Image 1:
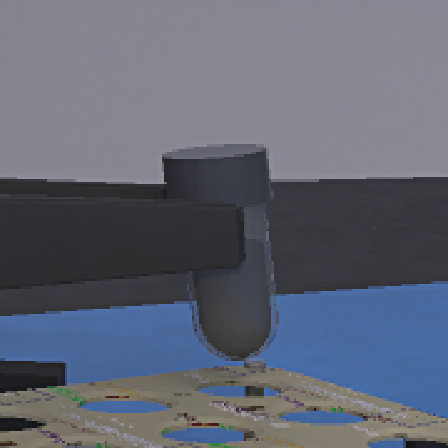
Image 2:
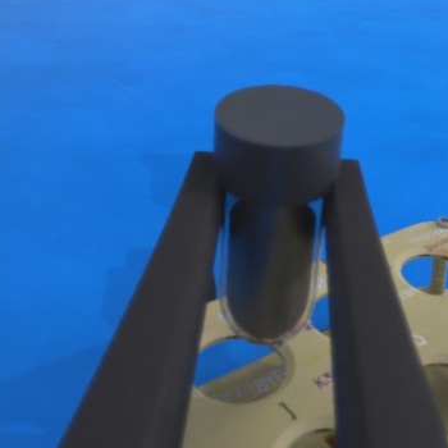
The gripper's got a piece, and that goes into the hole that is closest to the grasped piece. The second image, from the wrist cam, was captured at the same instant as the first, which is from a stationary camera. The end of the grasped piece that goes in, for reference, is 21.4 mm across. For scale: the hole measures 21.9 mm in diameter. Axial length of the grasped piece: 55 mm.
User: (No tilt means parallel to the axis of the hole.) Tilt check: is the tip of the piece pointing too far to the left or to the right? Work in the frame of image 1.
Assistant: right
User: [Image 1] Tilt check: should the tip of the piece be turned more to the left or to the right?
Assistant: left
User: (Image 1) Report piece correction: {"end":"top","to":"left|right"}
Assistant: {"end":"top","to":"right"}
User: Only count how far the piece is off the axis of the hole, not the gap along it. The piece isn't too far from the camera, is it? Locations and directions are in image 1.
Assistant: No, it isn't.
